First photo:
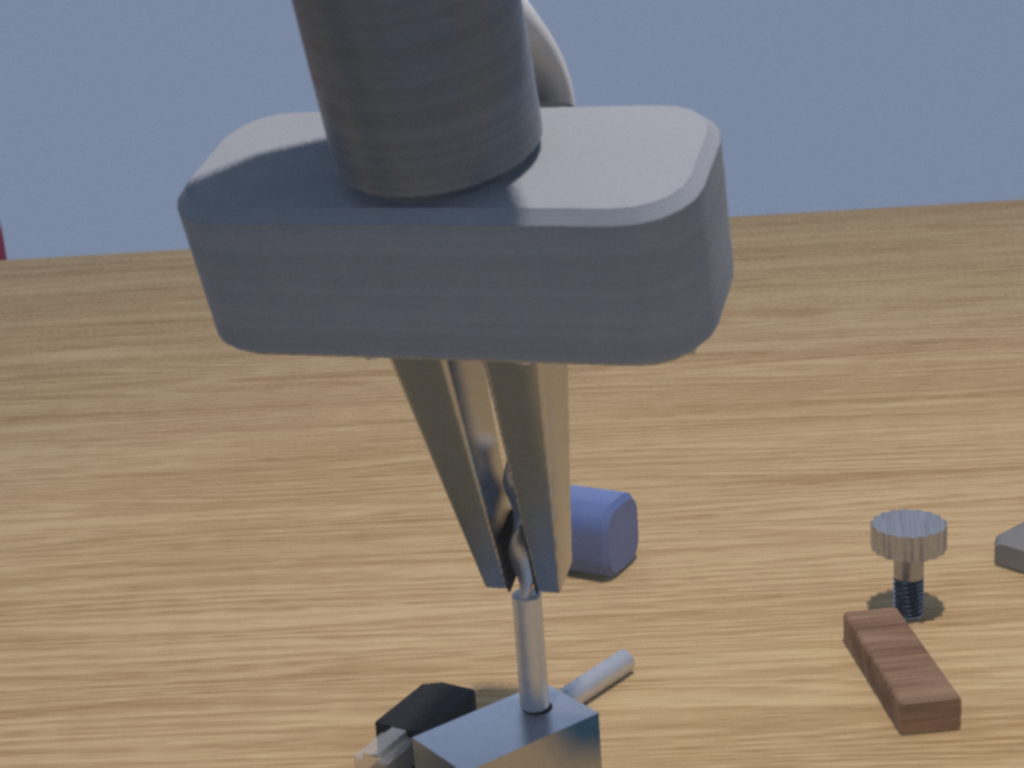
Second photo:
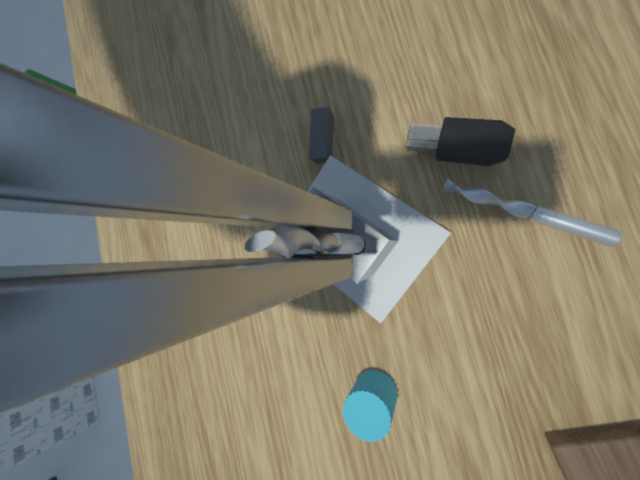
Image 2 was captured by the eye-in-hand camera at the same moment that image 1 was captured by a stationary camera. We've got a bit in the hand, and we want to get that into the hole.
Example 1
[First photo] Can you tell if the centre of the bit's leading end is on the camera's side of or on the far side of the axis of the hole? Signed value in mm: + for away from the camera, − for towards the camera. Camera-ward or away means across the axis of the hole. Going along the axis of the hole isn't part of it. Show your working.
The first photo: leading end at (534, 707), hole at (537, 707)
The second photo: leading end at (356, 244), hole at (356, 245)
Let g be the gap along the axis, d the offset away from the first photo's camera, and s the offset to the right in the first photo
s ≈ -0.6 mm
In the first photo it looks 0.1 mm out along the axis: 0.88 g + 0.48 d = 0.1
In the second photo it looks 0.3 mm out along the axis: 0.25 g - 0.92 d - 0.31 s = 0.3
Solving: g = 0.2 mm, d = -0.1 mm
So: -0.1
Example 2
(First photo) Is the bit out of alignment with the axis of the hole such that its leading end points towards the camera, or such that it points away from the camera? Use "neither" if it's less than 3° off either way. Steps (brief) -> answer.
If it were straight, the bit would be seen about 61° from end-on
It's seen about 61° from end-on
Its tail end leans 61 - 61 = 0°
So: neither
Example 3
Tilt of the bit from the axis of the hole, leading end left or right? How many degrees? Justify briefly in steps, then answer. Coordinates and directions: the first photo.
Leading end at (534, 707)
30 mm back along its center line: (526, 597)
If it were straight, that would be at (527, 597)
The difference has a component of 0.4 px left
At about 4.11 px/mm, that's 0.4 / 4.11 = 0.1 mm
Its tail end leans asin(0.1 / 30) = 0° that way
So: 0°
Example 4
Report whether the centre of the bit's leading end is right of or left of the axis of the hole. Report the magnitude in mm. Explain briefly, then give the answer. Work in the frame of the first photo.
Leading end at (534, 707), hole at (537, 707)
Gap along the axis ≈ 0.2 mm
Pushed straight in, it lands at (534, 707)
Its miss has a component of 2.4 px left
Scale that way ≈ 4.02 px/mm
Offset = 2.4 / 4.02 = 0.6 mm
So: left, 0.6 mm
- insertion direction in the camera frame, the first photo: [0.07, 0.95, 0.30]
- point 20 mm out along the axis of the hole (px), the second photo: (342, 245)
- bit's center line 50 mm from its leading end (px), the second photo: (304, 242)
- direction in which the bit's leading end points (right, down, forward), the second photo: [0.37, 0.03, 0.93]
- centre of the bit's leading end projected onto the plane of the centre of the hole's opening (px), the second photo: (356, 244)
